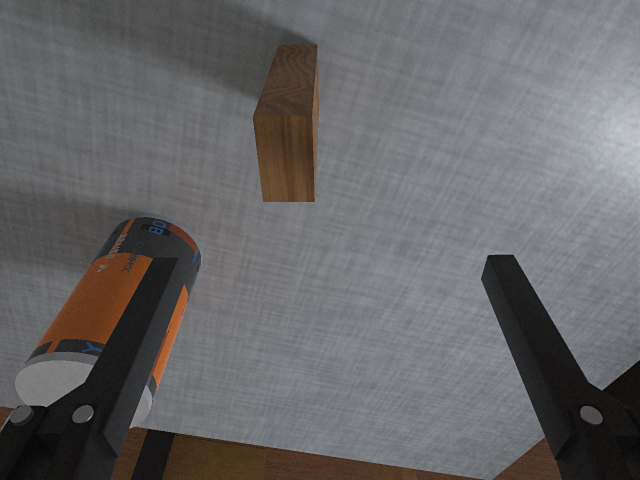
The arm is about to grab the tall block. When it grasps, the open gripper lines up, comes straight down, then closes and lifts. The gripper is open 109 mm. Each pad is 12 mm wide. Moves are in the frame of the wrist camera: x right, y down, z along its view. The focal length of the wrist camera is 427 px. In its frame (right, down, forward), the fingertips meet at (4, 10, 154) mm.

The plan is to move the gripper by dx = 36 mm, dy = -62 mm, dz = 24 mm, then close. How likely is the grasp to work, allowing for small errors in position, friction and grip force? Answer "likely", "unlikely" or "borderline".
unlikely

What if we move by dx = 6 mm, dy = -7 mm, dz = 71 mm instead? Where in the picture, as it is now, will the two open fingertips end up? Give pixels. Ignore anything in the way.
(236, 247) and (443, 245)

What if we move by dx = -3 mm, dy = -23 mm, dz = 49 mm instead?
(209, 214) and (438, 212)

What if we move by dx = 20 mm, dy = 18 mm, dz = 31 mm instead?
(249, 306) and (501, 305)

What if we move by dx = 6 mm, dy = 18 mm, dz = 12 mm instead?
(207, 312) and (487, 311)

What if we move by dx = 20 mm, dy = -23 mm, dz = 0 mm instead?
(235, 206) and (538, 203)

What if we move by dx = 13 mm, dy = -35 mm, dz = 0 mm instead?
(218, 173) and (520, 169)

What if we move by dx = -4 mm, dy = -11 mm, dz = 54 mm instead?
(210, 240) and (433, 238)

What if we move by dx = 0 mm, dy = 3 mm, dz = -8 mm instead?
(174, 280) and (493, 278)
